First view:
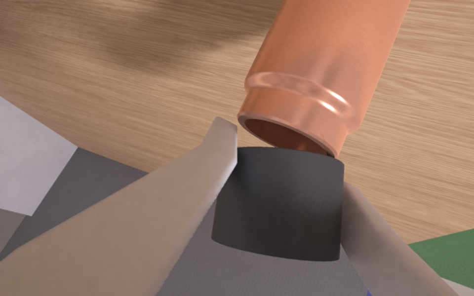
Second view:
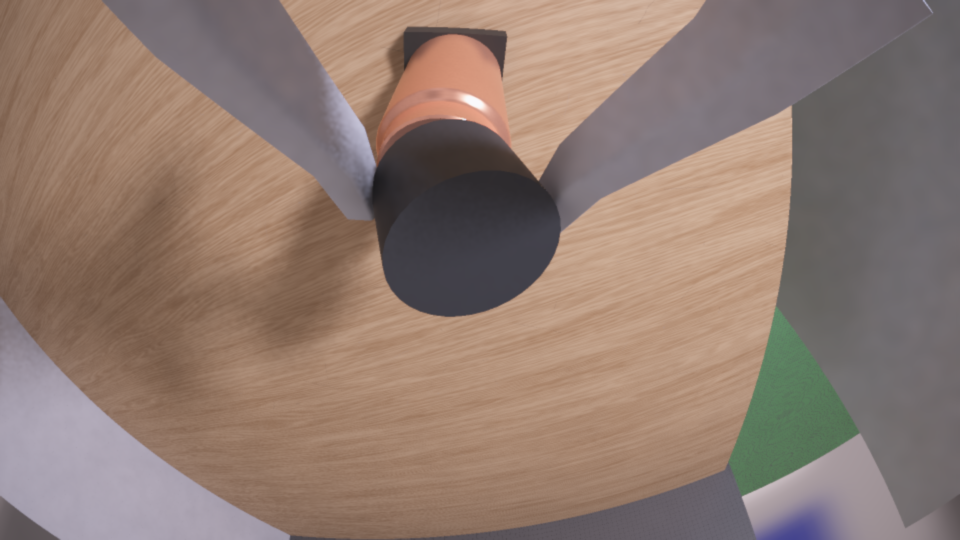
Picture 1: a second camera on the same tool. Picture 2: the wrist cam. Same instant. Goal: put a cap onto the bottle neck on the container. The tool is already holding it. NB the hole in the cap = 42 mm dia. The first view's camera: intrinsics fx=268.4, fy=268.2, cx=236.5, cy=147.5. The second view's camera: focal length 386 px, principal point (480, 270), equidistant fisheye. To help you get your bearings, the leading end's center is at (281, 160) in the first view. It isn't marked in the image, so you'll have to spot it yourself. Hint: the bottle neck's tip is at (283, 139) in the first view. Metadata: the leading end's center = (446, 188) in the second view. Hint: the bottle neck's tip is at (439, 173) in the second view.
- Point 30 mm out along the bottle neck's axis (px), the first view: (252, 212)
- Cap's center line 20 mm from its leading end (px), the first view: (276, 213)
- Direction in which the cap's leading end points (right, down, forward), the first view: [0.13, -0.97, 0.20]
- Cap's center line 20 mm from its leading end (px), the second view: (463, 226)
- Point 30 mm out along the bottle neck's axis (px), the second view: (432, 239)
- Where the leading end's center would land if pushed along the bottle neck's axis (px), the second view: (447, 173)
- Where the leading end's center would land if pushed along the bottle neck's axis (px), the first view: (289, 142)
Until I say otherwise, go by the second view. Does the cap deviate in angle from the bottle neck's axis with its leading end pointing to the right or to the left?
Left
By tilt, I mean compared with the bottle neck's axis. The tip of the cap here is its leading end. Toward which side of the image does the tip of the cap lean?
Left
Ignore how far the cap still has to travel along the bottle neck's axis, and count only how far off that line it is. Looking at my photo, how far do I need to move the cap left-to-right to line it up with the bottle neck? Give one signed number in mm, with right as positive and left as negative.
-2.5 mm
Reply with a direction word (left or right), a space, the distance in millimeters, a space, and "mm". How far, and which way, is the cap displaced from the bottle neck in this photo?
right 2.5 mm
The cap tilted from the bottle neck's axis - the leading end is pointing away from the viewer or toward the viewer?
Away
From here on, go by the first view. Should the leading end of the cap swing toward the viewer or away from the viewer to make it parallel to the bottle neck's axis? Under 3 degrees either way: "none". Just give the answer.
none
